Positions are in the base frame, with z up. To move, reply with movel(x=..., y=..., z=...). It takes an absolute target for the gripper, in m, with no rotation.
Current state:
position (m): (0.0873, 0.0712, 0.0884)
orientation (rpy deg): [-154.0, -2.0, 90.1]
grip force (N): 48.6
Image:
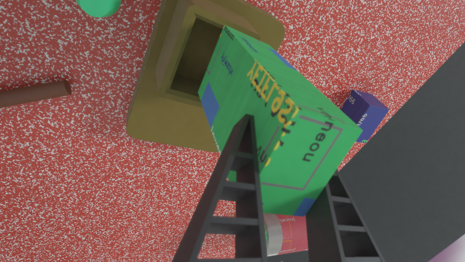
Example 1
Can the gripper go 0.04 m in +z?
movel(x=0.0873, y=0.0712, z=0.1284)
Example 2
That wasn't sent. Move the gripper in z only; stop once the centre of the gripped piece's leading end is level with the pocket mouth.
movel(x=0.0873, y=0.0712, z=0.0854)
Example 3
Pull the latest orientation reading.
[-154.0, -2.0, 90.1]
